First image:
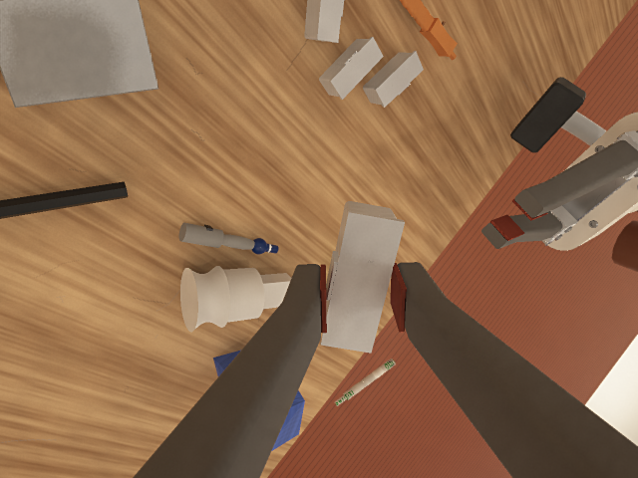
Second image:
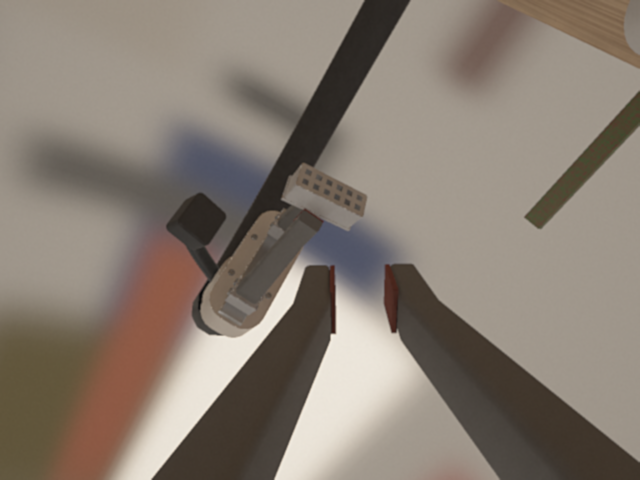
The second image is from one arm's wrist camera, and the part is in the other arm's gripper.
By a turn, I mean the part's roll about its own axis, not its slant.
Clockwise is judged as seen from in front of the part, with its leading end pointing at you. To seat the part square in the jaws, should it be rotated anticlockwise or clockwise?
Clockwise
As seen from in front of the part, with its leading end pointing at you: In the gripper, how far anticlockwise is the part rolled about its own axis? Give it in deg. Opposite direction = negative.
12
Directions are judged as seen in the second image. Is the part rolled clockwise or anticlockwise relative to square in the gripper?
Anticlockwise
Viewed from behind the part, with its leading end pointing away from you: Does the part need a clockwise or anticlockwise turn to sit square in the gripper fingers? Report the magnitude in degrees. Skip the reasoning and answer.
Anticlockwise, 12 degrees
